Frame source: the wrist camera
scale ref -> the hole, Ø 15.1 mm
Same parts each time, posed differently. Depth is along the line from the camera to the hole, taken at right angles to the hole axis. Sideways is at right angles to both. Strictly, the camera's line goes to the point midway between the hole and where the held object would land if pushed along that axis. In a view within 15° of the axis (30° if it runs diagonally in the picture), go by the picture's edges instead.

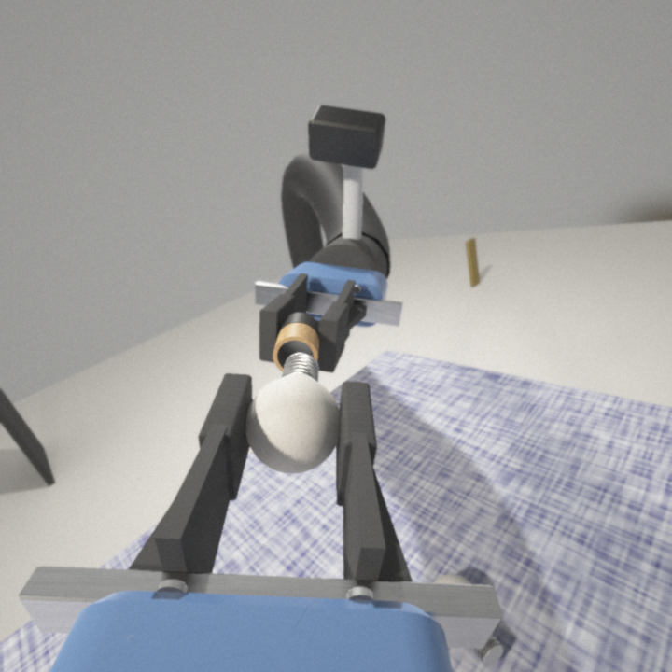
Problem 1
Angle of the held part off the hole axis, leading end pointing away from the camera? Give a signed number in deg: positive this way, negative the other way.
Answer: -6.5
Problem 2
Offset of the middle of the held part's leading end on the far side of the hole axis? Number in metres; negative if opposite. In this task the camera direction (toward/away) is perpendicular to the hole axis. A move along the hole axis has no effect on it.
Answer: -0.001
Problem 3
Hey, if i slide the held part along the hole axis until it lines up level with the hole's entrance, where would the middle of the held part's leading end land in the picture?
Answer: (303, 356)

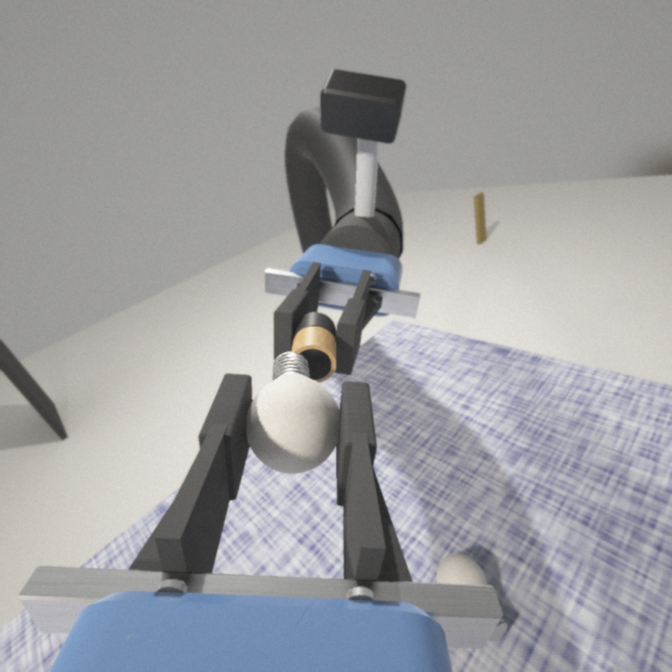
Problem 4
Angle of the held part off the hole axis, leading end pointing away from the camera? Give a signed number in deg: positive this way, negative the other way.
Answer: -0.1
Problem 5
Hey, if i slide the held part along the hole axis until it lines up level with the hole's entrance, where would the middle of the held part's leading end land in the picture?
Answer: (290, 362)

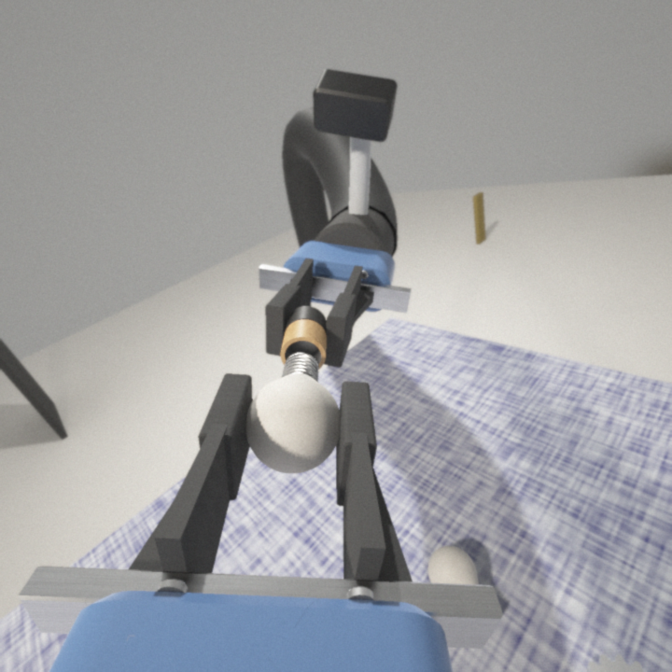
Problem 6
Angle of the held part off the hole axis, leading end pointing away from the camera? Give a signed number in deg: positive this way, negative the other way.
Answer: 0.0
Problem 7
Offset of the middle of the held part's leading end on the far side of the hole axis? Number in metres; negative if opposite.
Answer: 0.000
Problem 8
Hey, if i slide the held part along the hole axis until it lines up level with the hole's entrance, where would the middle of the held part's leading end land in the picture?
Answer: (303, 356)

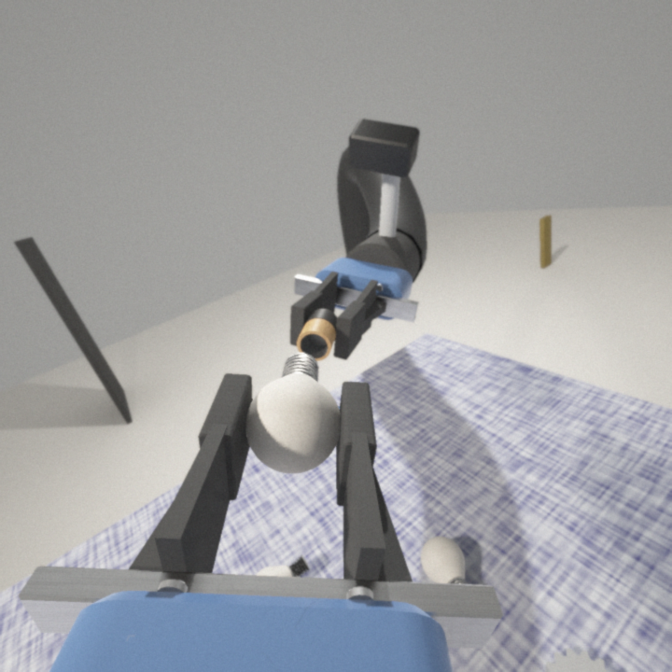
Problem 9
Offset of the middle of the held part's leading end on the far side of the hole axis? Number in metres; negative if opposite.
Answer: -0.019
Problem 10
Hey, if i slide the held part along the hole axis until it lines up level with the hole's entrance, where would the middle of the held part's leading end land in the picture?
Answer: (324, 316)

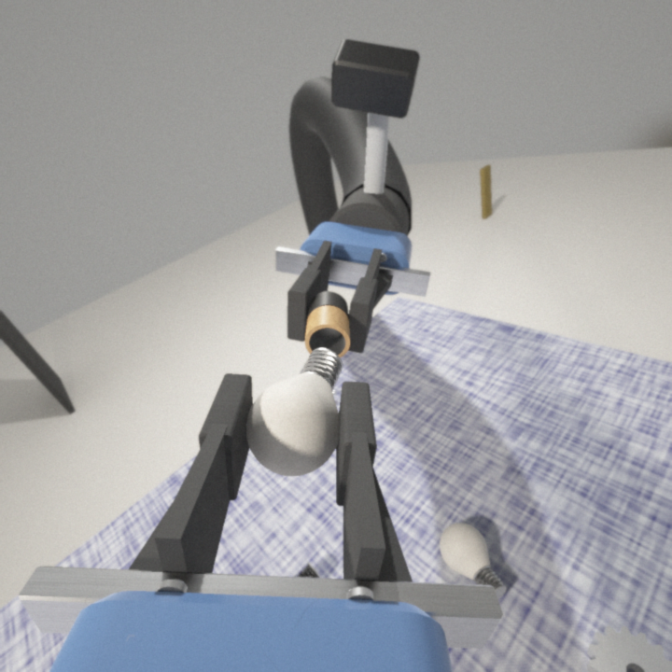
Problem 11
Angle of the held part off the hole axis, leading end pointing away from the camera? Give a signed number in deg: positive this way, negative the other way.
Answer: -8.1
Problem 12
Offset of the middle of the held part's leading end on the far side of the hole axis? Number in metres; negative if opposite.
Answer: 0.000
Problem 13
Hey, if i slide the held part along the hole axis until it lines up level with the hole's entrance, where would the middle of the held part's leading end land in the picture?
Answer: (327, 343)

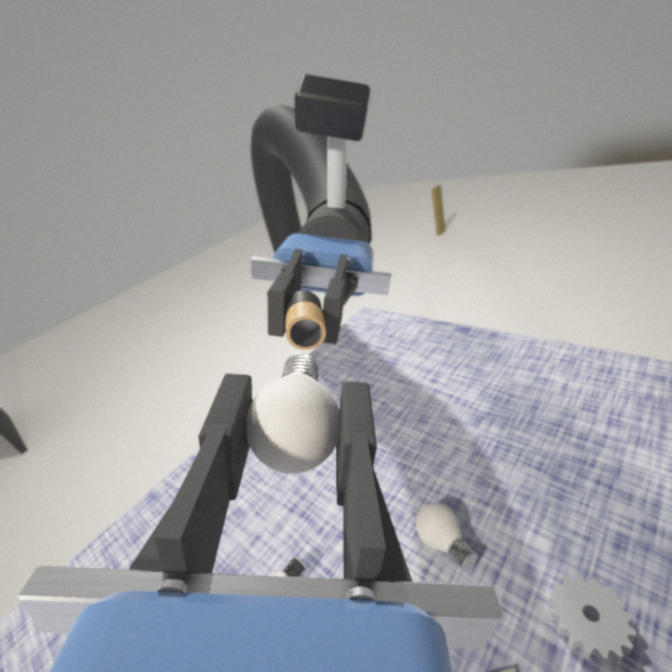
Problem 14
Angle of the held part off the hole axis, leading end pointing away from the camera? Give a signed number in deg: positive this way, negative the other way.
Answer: 0.7
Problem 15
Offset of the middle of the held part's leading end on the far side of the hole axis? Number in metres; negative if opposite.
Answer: -0.003
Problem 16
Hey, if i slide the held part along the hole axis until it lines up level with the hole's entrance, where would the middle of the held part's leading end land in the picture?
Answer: (300, 328)

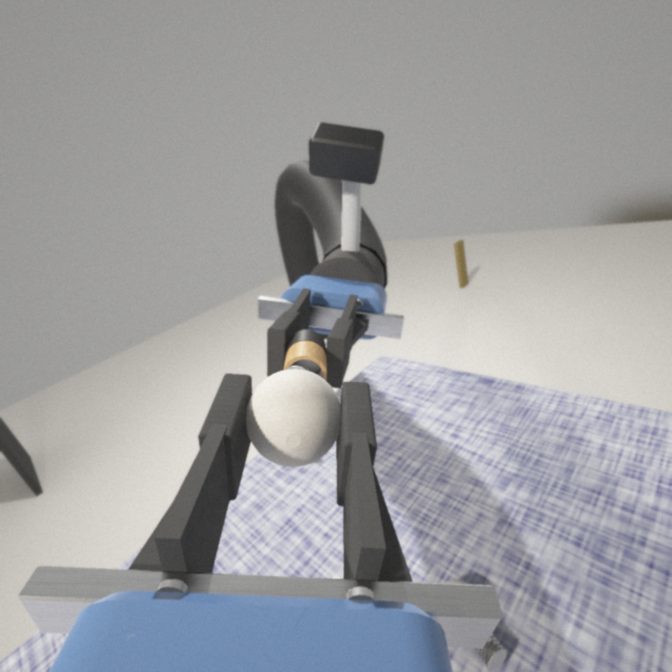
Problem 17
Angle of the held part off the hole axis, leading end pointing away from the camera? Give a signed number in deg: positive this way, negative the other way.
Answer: 9.5
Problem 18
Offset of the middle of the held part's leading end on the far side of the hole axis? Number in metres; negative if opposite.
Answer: -0.002
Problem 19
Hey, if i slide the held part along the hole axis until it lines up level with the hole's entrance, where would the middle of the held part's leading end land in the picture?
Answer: (297, 370)

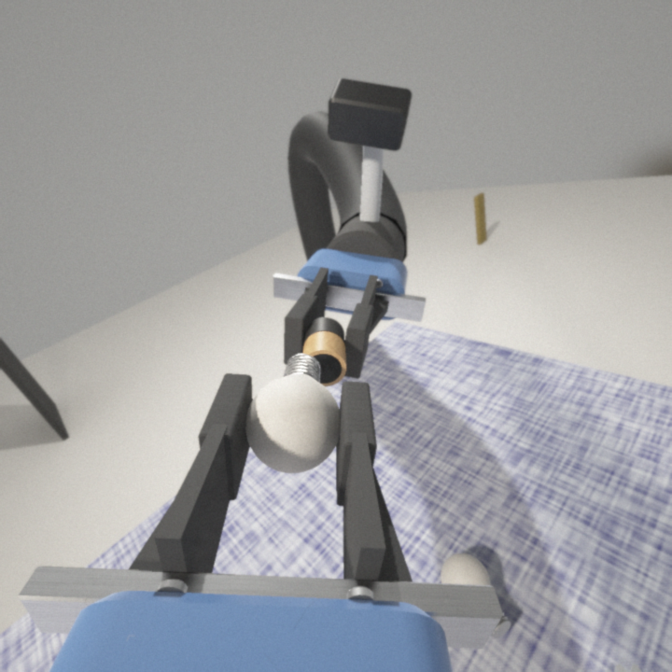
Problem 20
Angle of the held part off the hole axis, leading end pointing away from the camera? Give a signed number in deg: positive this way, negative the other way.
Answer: 1.0
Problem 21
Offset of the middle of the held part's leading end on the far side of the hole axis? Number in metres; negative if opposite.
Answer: -0.003
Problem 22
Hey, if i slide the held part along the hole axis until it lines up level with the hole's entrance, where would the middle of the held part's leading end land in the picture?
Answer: (304, 360)
